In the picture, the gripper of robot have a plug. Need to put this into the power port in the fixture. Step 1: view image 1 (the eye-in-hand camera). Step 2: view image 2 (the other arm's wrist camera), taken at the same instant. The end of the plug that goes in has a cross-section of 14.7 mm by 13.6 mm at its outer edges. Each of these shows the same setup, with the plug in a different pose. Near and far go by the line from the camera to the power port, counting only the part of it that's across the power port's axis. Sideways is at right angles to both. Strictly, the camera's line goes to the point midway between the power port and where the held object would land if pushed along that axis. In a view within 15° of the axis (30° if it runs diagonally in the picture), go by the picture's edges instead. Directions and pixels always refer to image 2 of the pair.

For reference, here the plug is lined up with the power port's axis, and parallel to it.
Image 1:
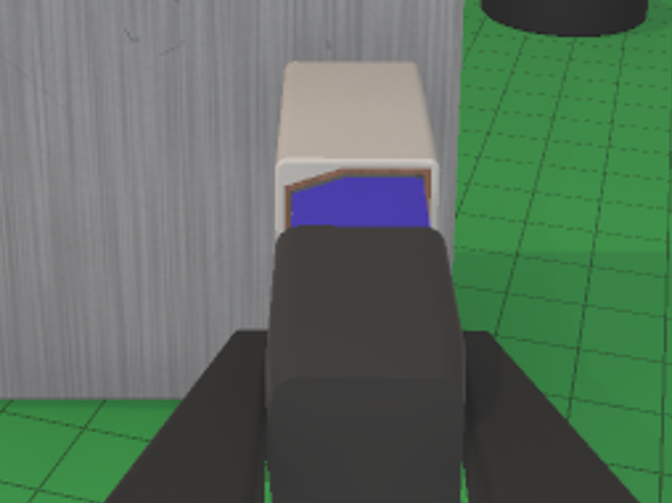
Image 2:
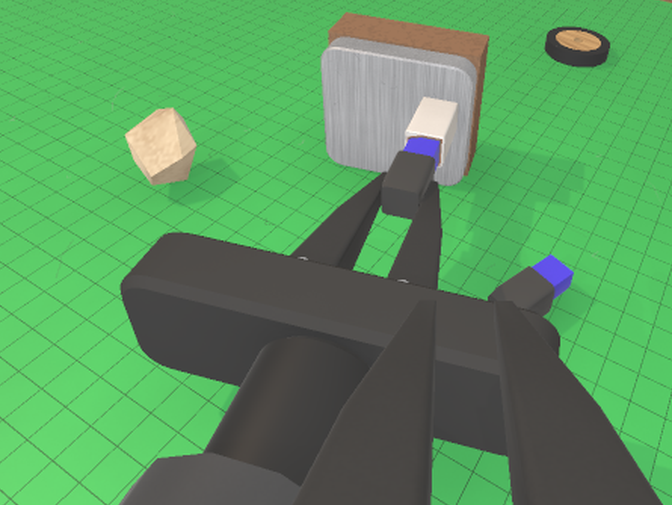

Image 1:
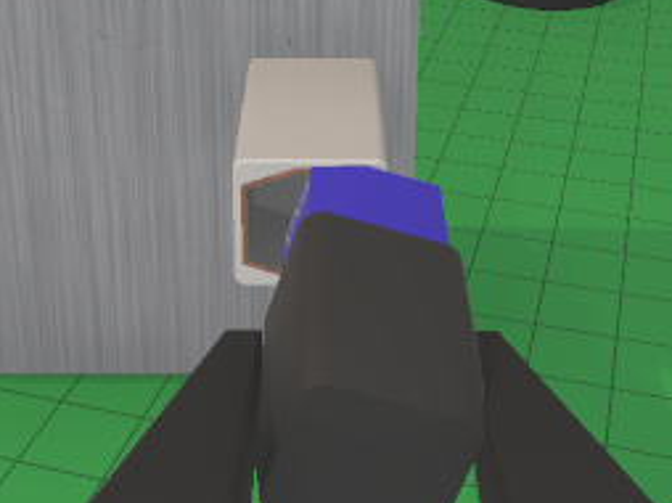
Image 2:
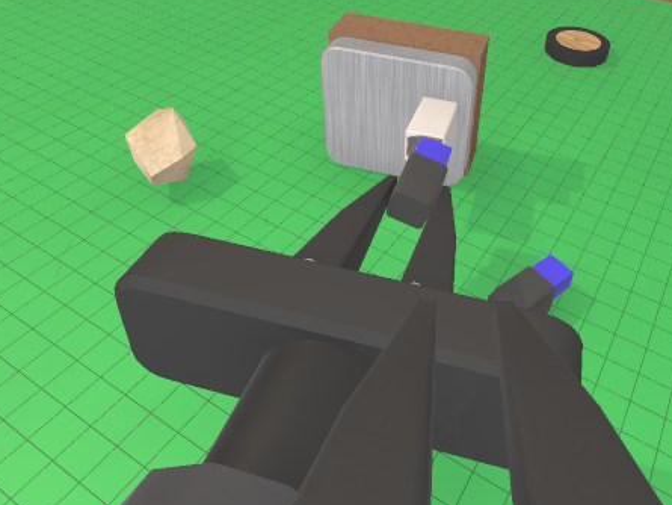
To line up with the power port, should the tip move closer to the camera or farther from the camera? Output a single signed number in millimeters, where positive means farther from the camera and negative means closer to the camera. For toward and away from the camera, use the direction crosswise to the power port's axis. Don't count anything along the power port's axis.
7.0
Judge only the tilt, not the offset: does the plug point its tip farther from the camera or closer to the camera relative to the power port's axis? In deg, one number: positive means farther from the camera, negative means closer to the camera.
-2
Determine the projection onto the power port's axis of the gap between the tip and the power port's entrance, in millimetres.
7.5

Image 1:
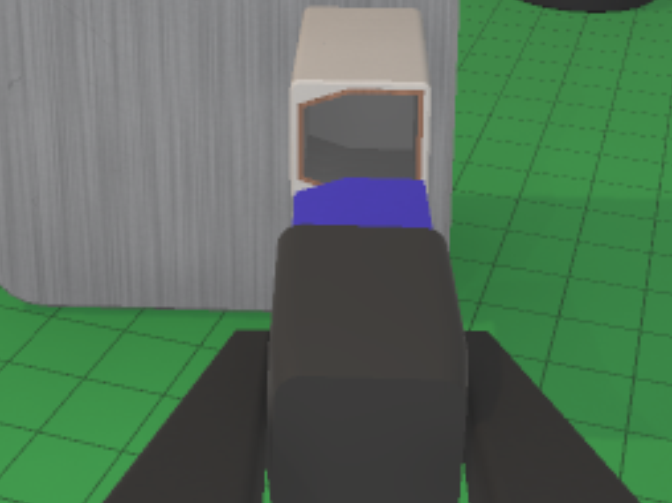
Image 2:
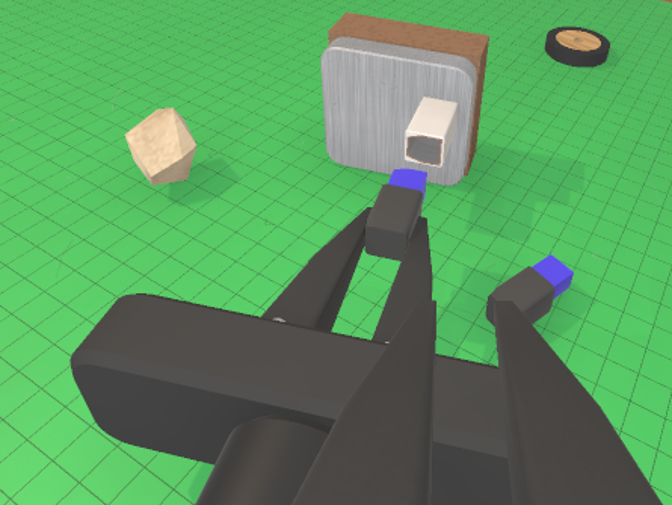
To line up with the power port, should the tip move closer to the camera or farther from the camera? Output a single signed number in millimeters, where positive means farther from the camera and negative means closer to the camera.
-0.1
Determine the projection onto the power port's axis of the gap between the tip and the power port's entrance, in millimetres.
23.7

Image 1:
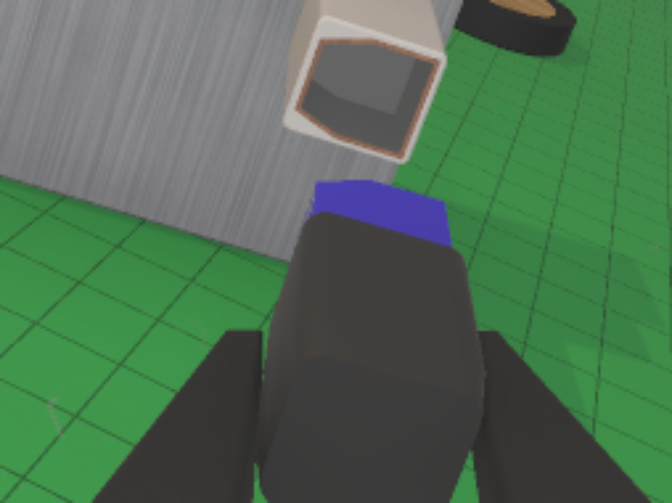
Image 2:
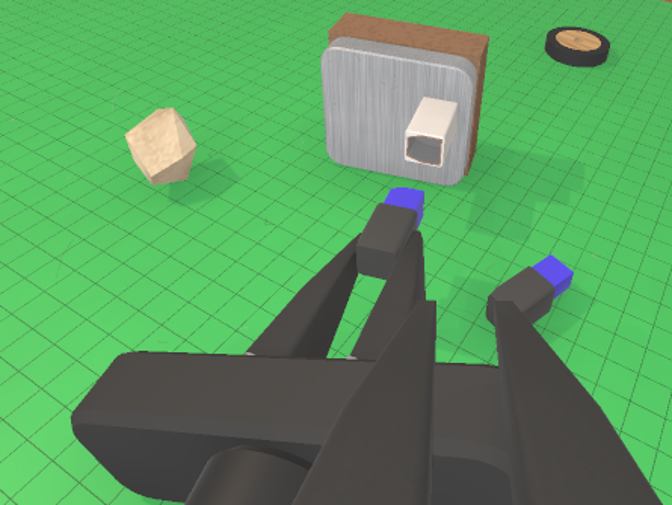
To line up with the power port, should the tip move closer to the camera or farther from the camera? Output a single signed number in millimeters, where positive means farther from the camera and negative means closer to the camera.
-4.8
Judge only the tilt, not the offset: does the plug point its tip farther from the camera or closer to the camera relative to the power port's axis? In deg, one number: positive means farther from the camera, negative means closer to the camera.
0
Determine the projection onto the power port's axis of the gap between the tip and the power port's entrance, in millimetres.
30.1

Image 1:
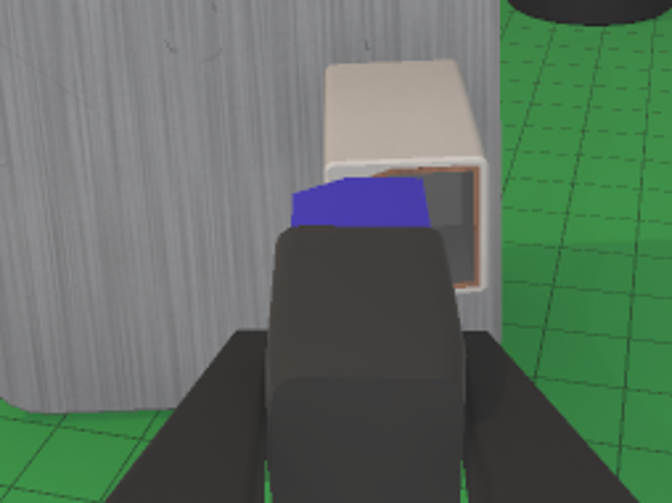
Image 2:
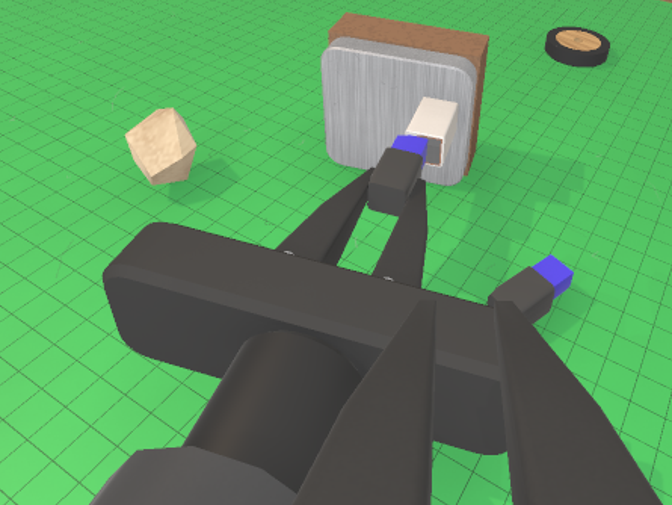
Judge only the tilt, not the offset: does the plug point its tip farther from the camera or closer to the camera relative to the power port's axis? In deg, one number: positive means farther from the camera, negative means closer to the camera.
0
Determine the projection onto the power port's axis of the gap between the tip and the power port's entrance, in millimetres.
0.1

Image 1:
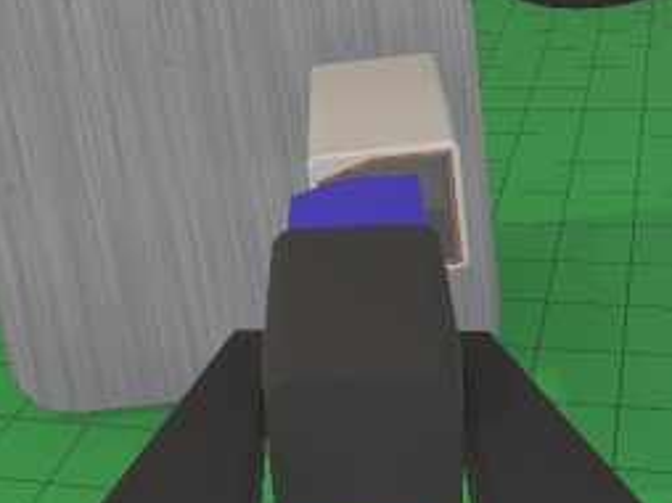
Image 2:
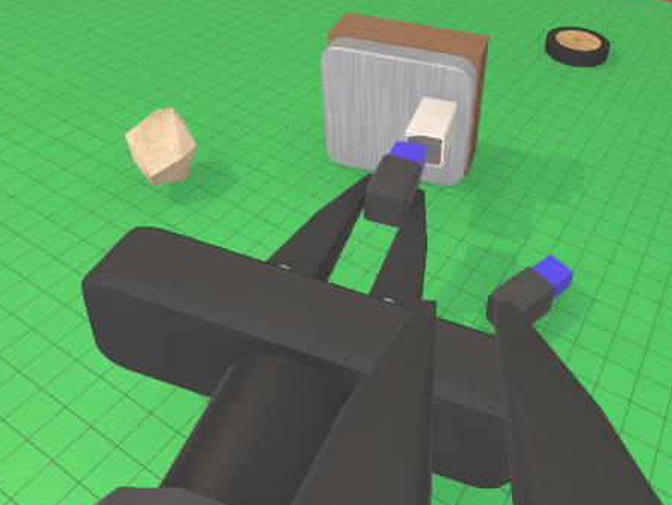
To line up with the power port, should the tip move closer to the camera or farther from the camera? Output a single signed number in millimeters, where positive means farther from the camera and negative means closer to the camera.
2.2
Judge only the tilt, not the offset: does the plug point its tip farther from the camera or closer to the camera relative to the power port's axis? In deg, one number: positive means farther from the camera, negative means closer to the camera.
0
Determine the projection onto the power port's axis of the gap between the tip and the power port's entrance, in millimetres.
9.7
